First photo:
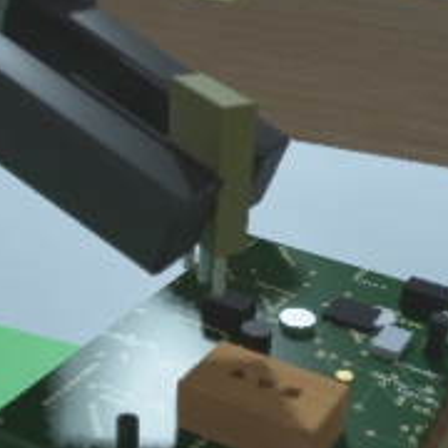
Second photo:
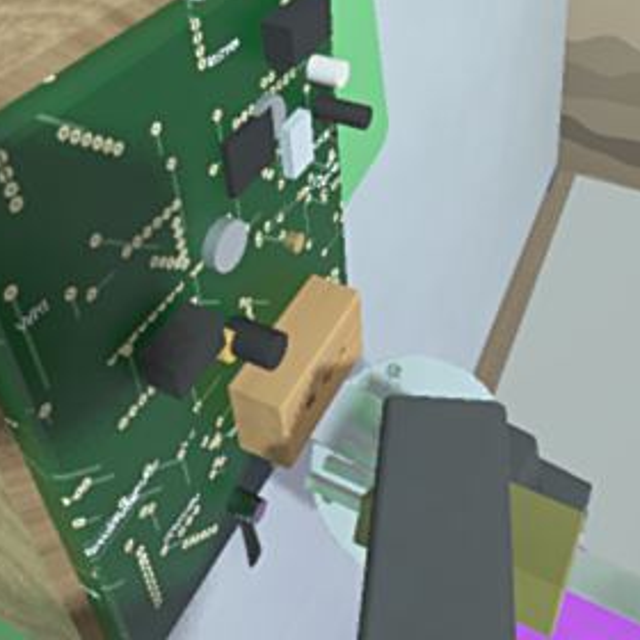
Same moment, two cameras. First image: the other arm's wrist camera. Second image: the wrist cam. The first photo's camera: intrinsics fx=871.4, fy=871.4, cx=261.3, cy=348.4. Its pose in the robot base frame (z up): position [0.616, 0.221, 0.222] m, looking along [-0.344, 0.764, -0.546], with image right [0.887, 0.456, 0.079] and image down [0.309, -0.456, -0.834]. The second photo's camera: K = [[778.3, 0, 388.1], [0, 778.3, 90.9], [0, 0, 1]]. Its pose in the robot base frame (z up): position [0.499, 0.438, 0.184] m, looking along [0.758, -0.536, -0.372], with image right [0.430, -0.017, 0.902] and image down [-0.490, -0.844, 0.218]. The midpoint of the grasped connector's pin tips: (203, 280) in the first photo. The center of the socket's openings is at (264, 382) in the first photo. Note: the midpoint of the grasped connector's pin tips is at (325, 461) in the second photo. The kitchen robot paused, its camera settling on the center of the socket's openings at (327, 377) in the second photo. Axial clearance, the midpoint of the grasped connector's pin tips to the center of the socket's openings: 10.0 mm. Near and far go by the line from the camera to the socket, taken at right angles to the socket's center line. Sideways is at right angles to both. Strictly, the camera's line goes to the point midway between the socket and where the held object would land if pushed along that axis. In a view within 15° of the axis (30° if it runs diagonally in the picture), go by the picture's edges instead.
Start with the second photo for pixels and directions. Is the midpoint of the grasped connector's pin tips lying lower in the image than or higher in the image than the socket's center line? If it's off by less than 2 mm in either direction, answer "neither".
Lower
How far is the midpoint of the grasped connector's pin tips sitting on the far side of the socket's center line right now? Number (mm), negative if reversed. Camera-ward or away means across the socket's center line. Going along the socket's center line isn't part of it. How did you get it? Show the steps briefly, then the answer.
The second photo: tip at (325, 461), socket at (327, 377)
The first photo: tip at (203, 280), socket at (264, 382)
Let g be the gap along the axis, d the offset away from the second photo's camera, and s the offset downward in the second photo
s ≈ 10.8 mm
In the second photo it looks 3.8 mm out along the axis: 0.94 g + 0.34 d - 0.01 s = 3.8
In the first photo it looks 16.7 mm out along the axis: 0.82 g - 0.57 d - 0.07 s = 16.7
Solving: g = 10.0 mm, d = -16.2 mm
Final answer: -16.2
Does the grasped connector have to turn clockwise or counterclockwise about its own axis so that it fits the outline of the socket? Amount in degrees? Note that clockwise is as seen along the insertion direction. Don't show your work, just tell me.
29° counterclockwise
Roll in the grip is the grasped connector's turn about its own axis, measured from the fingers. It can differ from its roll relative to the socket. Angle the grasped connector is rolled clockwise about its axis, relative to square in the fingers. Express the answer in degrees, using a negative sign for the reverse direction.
+29
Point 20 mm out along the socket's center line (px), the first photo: (275, 277)
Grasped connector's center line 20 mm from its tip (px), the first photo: (208, 172)
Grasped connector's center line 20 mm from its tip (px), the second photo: (463, 523)
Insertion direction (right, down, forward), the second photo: [-0.90, -0.22, 0.37]
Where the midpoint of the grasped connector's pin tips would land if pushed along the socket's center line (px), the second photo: (263, 433)
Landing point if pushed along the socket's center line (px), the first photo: (200, 329)
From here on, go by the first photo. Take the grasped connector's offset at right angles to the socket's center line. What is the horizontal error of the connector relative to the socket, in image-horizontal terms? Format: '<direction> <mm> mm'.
left 11.8 mm
